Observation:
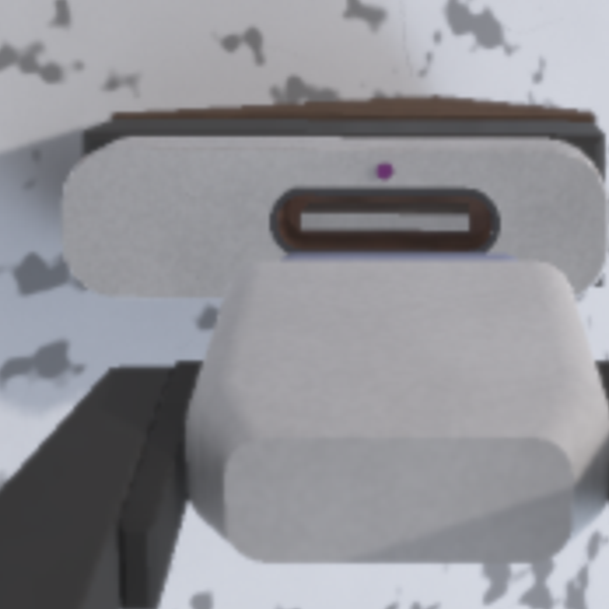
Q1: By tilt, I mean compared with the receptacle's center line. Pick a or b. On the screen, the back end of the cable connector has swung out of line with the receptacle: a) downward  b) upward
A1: a

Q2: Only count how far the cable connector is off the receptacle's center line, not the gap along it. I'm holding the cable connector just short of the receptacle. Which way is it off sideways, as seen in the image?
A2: Right.

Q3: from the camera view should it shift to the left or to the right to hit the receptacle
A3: to the left

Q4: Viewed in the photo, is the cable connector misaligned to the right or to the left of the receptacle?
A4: Right

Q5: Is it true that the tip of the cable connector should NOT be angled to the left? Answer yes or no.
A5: yes

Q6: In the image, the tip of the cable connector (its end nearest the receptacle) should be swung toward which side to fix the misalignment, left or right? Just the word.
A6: right

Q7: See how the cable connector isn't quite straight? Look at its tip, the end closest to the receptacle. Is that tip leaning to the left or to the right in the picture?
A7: Left
